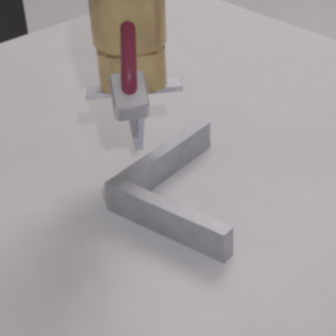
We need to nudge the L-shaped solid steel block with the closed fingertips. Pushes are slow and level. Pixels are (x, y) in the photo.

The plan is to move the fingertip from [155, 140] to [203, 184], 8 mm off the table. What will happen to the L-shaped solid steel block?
It slides, and turns clockwise by about 35° (seen from above).
